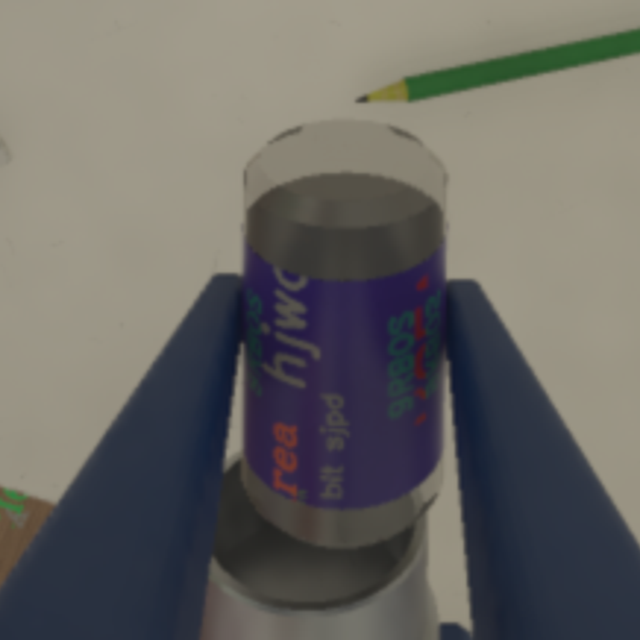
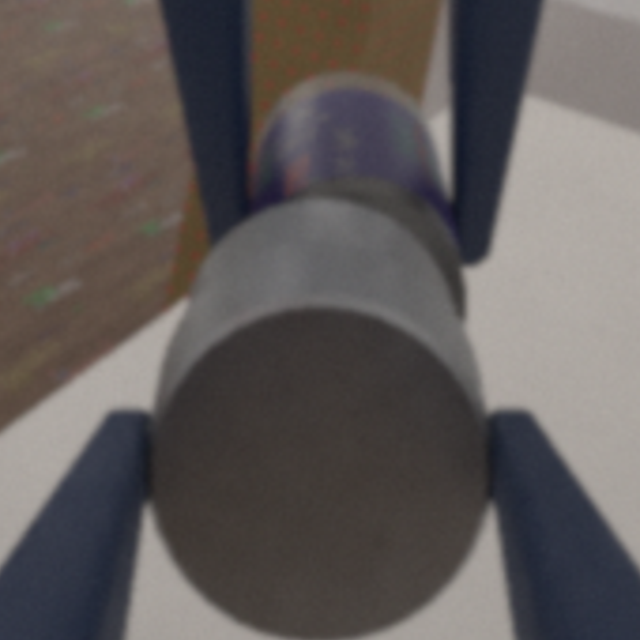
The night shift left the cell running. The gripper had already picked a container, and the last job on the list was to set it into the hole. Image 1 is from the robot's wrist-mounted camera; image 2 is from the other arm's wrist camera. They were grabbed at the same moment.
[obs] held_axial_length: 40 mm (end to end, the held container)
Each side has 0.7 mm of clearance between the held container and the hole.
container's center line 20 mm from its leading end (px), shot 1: [344, 319]
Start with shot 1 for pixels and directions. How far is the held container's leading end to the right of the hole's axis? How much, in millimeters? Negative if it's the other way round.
4.0
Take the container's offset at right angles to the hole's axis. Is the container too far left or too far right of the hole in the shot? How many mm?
Right, 4.0 mm
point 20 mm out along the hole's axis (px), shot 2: [319, 245]
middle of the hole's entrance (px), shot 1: [309, 512]
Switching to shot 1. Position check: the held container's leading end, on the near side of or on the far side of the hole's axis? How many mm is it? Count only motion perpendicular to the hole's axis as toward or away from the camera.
0.2 mm to the near side
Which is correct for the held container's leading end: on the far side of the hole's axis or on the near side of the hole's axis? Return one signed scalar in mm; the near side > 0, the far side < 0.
0.2
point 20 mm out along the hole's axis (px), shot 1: [312, 351]
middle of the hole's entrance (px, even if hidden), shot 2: [319, 334]
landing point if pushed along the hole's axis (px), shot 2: [357, 332]
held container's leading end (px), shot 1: [343, 480]
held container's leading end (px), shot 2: [356, 312]
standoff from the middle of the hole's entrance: 4.2 mm
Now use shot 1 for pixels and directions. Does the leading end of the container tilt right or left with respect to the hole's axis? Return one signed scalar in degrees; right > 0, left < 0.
1
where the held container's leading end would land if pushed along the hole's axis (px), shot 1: [342, 514]
